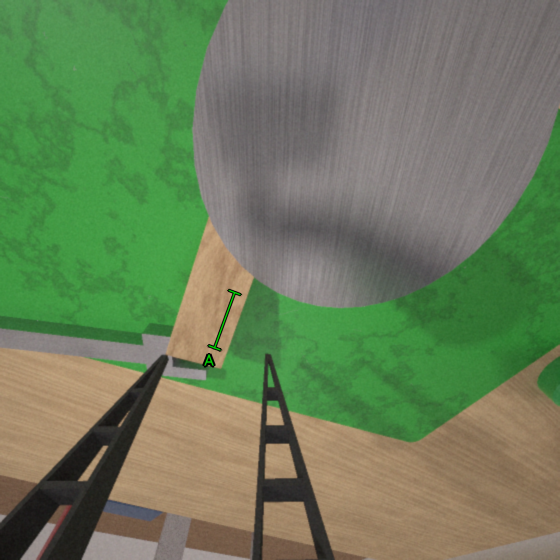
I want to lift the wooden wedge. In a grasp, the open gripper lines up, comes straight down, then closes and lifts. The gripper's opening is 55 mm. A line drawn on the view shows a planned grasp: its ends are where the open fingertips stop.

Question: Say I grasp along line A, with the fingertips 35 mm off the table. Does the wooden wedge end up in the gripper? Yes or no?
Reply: No
